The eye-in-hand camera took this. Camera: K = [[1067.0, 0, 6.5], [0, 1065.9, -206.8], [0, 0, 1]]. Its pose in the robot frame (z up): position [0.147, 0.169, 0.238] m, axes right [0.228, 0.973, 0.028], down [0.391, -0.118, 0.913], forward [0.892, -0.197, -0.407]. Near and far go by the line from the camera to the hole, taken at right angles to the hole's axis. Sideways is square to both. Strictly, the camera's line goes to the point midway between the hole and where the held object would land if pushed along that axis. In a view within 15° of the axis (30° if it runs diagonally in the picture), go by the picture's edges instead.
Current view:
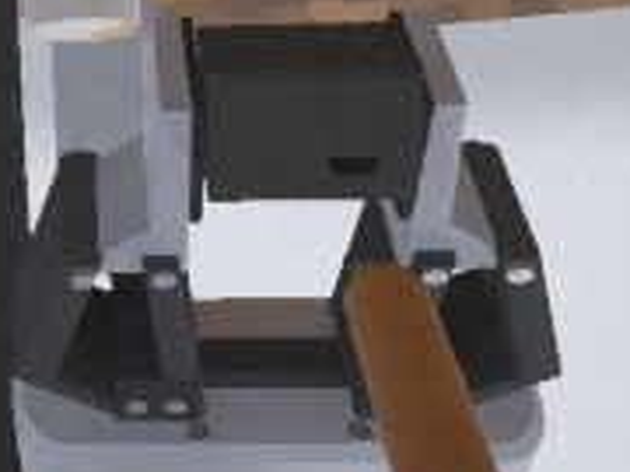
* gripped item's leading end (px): (377, 270)
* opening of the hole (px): (355, 166)
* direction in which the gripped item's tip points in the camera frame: [0.11, -0.25, 0.96]
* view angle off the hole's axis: 38°
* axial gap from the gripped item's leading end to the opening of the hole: 29 mm
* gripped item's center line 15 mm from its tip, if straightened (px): (410, 358)
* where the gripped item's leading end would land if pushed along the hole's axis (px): (328, 141)
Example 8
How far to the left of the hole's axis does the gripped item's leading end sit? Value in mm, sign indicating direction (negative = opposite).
3
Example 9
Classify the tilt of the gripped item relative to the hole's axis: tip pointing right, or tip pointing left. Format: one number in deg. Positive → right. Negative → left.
2
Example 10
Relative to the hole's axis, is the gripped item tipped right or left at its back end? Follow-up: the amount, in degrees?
2° left
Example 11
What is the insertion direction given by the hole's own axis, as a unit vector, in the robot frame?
[0.75, -0.10, -0.66]
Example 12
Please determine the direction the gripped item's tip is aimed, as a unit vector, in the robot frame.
[0.78, -0.05, -0.62]
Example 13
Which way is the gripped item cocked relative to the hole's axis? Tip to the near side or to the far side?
far side
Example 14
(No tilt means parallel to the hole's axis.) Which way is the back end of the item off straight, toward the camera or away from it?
Toward the camera, by 4°.
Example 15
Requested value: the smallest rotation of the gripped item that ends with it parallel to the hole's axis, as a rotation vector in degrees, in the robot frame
[-1, 3, -2]
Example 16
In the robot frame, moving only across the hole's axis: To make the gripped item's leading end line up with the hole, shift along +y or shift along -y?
+y
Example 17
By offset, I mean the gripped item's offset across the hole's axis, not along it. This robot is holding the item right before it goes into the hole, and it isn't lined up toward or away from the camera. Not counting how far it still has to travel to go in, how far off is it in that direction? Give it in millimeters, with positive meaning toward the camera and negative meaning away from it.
+6 mm
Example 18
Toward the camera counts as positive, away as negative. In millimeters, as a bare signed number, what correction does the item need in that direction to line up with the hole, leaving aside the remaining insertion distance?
-6
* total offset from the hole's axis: 7 mm
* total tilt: 4°
